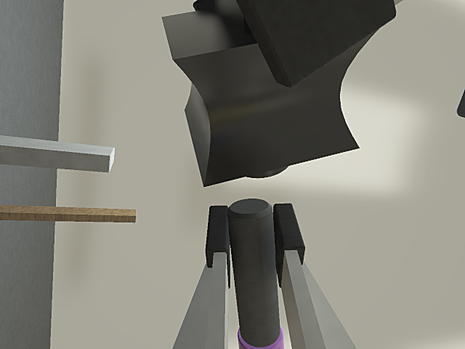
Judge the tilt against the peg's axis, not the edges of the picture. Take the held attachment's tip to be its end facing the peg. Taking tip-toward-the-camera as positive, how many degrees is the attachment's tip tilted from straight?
-24 degrees
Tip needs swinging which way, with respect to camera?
Toward the camera.
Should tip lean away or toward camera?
toward
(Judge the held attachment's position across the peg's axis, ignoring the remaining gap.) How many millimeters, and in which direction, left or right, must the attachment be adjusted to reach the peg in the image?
5 mm, left
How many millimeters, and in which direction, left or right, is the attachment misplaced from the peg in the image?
5 mm, right
